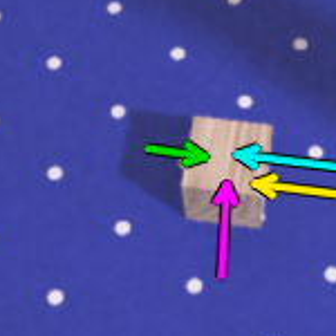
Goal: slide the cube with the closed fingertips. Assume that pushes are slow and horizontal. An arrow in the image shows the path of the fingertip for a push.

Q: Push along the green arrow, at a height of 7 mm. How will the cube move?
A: It slides, and turns clockwise by about 20° (seen from above).
